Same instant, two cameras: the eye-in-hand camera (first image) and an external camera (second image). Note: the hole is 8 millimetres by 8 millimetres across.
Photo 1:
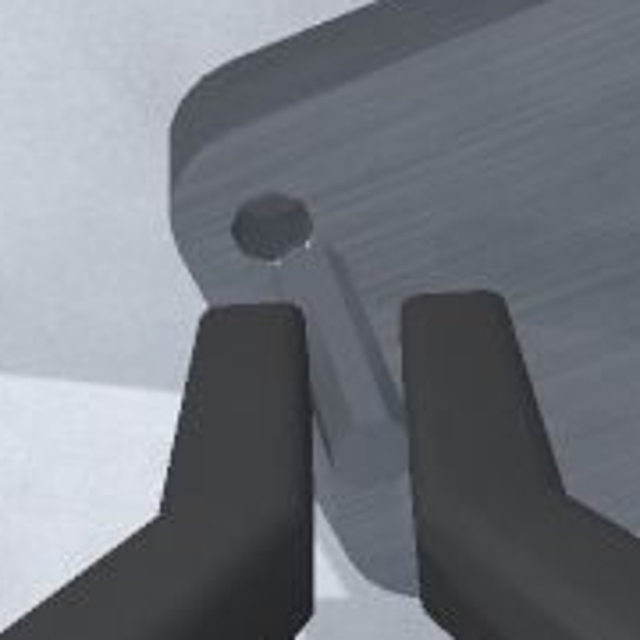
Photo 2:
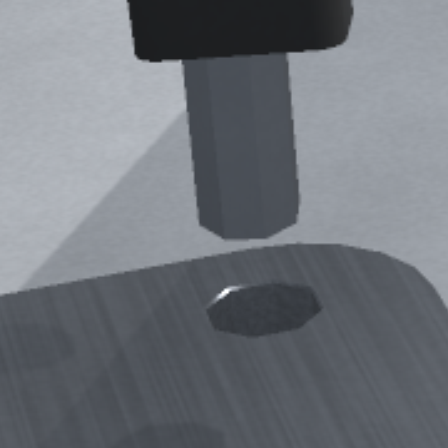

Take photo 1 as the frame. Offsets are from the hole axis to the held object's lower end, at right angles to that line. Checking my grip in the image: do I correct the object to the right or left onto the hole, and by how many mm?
Left, 3.0 mm

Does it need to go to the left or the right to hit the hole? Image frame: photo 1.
left

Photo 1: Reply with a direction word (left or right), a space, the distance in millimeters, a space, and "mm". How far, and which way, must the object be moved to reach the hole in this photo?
left 3.0 mm

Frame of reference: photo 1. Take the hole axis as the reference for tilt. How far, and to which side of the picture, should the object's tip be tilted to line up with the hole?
6° to the right
